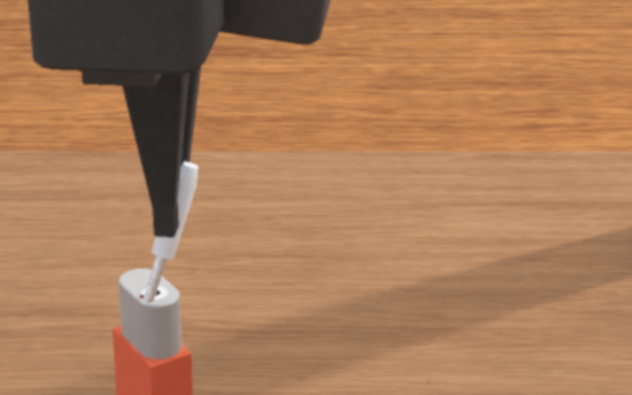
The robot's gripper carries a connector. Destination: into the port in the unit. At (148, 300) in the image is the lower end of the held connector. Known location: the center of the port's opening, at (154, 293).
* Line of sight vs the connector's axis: 70°
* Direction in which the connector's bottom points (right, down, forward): [-0.30, 0.94, 0.19]
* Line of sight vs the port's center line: 60°
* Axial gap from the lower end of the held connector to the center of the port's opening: 1.6 mm
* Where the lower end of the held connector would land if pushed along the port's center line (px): (148, 304)
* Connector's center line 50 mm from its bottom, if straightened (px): (142, 173)
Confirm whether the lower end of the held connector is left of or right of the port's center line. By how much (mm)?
Left, 2.3 mm
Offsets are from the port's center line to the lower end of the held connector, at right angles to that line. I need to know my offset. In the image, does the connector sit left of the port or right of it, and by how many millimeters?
Left of it, 2.3 mm
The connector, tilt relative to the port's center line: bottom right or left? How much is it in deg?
Left, 19°
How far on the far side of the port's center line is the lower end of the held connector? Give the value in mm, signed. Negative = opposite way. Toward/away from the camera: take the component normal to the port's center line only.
-7.9
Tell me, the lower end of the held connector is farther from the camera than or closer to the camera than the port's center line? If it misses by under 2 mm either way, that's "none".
Closer
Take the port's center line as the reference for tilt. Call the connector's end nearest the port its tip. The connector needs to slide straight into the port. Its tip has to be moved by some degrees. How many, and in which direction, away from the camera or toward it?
9 degrees, away from the camera.
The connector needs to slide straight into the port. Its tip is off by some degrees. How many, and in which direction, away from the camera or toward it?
9 degrees, toward the camera.
